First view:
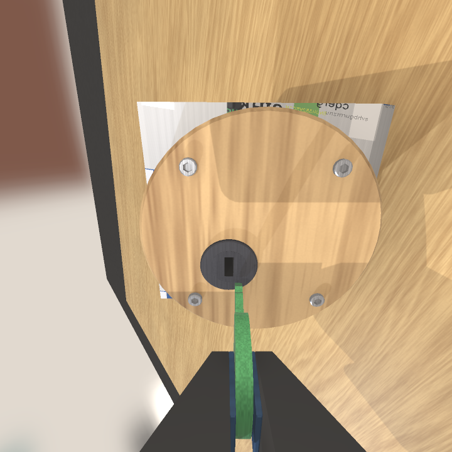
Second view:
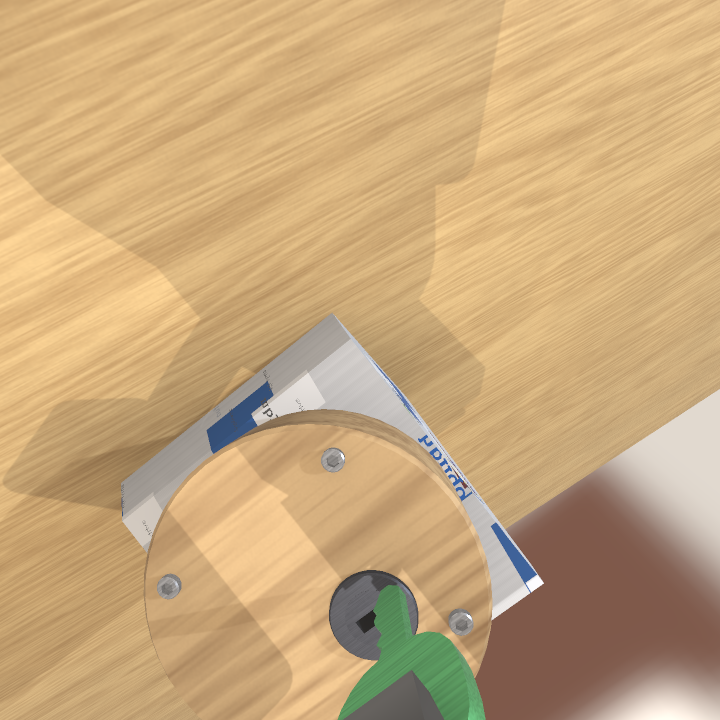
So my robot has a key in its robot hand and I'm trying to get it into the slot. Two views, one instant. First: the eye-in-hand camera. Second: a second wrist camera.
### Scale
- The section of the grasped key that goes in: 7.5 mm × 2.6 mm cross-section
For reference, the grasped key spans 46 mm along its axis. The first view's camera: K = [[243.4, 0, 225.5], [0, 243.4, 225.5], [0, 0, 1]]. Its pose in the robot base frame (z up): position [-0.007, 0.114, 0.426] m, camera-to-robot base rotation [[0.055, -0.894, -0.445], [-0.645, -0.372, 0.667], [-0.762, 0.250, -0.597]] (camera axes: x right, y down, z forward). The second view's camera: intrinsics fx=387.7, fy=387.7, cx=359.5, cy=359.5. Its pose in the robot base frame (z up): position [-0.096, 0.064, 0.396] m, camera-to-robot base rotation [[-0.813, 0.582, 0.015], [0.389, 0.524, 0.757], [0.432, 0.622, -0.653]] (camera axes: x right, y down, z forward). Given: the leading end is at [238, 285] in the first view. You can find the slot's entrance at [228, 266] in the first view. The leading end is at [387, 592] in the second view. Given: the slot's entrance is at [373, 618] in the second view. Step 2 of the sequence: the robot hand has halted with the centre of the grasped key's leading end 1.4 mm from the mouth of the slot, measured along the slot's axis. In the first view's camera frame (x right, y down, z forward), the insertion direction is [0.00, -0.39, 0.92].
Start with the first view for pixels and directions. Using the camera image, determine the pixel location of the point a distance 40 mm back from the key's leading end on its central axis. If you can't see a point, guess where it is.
[242, 399]
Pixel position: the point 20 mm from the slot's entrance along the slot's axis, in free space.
[229, 304]
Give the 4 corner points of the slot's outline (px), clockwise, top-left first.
[224, 257], [233, 257], [233, 276], [224, 276]
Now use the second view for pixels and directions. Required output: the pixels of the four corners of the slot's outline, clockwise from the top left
[355, 622], [382, 602], [391, 613], [364, 633]
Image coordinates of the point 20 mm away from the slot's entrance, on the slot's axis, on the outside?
[370, 693]
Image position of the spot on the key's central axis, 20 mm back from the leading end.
[394, 660]
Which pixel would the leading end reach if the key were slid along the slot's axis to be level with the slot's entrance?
[387, 588]
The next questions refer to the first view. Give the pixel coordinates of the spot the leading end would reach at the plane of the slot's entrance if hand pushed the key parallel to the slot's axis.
[238, 283]
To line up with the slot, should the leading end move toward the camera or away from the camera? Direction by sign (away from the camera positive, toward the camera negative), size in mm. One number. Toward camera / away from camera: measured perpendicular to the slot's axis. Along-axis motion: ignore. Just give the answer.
-7.4
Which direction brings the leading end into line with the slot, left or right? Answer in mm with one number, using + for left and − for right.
3.1
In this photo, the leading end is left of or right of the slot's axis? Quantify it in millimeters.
Right, 3.1 mm
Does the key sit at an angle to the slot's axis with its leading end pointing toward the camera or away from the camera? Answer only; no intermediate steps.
Toward
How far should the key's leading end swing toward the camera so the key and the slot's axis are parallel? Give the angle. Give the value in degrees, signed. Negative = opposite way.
-3
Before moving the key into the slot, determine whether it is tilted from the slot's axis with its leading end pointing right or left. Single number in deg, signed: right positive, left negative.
1
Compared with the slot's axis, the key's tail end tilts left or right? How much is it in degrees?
Left, 1 deg
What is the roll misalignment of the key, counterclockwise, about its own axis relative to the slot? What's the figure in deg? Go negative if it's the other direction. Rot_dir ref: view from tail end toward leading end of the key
0
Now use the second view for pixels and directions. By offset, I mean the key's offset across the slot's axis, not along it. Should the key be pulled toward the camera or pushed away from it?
pushed
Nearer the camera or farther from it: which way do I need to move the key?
Farther from it.
